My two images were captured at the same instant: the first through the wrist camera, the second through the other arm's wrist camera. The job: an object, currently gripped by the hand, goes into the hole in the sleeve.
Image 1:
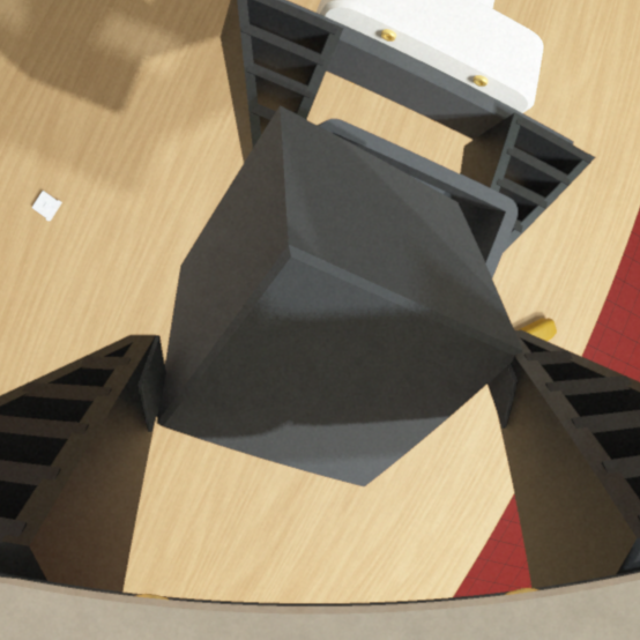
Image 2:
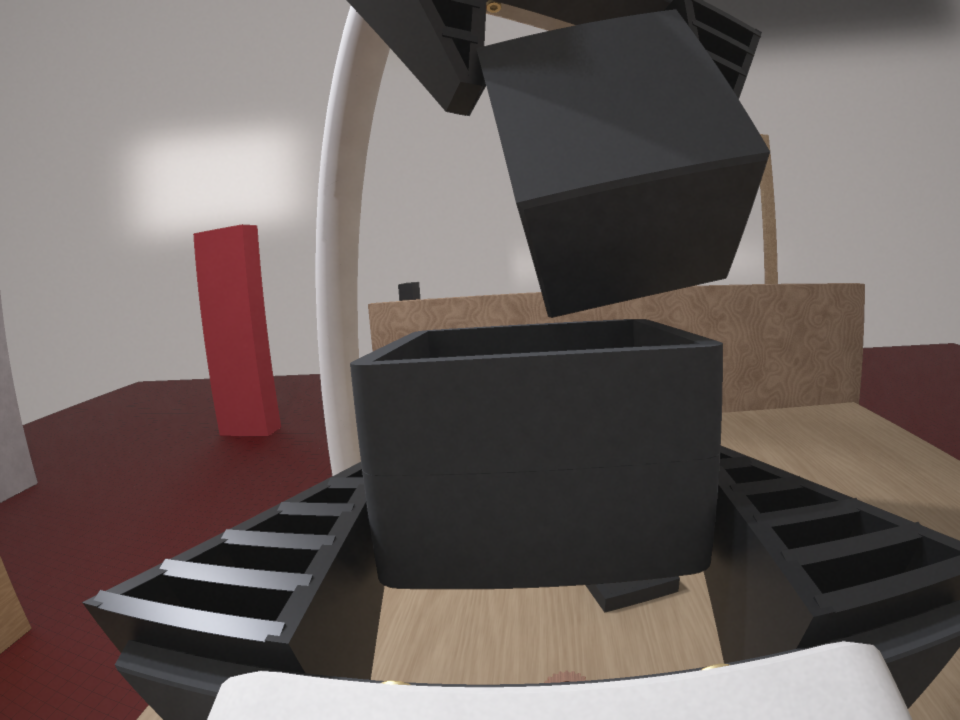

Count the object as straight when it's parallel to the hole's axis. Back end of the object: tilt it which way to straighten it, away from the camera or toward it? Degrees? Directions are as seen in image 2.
Toward the camera, 29°
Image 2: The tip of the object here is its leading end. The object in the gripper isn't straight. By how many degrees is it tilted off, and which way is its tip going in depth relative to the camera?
29°, tip toward the camera
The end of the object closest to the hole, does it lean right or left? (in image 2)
It leans right.
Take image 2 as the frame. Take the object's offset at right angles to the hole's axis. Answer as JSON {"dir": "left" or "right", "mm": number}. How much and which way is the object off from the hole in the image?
{"dir": "right", "mm": 24}
